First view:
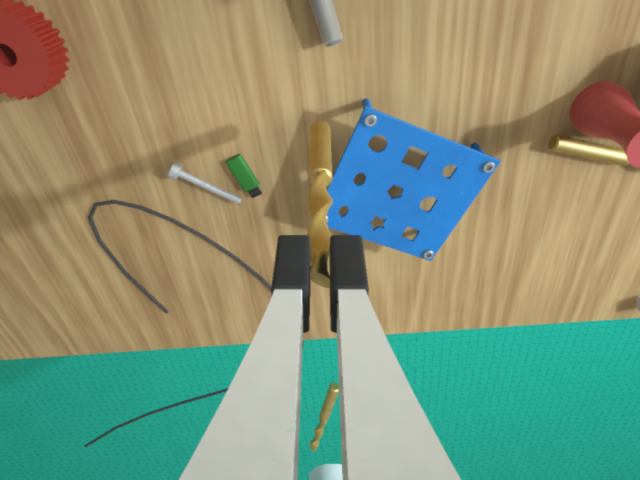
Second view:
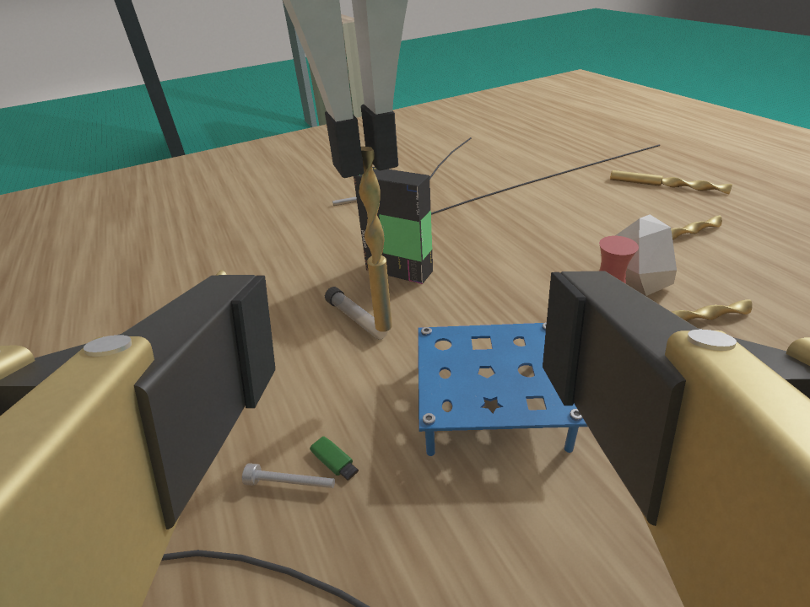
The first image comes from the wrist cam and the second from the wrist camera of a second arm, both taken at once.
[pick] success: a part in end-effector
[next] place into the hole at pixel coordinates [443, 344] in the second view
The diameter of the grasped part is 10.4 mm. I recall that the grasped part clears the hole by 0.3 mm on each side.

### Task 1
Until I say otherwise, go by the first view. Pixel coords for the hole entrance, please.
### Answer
(377, 144)

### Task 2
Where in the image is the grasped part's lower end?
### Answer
(320, 128)

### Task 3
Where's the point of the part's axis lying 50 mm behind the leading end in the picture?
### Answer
(320, 178)

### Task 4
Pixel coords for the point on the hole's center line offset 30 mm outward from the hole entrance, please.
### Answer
(383, 168)

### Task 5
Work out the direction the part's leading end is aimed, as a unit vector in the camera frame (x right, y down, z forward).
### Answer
[0.00, -0.63, 0.78]

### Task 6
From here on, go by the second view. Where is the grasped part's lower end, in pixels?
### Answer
(383, 327)

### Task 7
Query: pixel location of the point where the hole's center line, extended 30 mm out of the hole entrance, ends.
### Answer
(442, 306)

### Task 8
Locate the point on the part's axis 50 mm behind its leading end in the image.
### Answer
(376, 260)

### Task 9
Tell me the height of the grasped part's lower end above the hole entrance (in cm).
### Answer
1.43 cm

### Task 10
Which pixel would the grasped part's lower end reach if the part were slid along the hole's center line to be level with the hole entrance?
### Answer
(385, 344)

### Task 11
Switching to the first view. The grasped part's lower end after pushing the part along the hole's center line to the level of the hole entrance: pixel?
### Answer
(320, 118)

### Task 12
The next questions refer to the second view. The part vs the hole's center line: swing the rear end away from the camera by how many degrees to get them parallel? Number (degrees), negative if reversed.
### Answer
+3

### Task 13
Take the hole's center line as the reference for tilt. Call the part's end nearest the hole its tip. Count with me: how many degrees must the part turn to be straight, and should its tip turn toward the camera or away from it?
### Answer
3 degrees, toward the camera.

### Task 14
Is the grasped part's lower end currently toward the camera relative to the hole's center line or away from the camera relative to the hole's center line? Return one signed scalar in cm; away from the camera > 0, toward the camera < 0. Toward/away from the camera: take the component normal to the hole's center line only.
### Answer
+0.35

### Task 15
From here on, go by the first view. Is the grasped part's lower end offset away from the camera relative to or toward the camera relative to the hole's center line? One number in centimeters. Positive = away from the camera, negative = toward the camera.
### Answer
-2.02

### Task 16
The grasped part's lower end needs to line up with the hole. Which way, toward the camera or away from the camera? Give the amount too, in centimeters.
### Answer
away, 2.02 cm
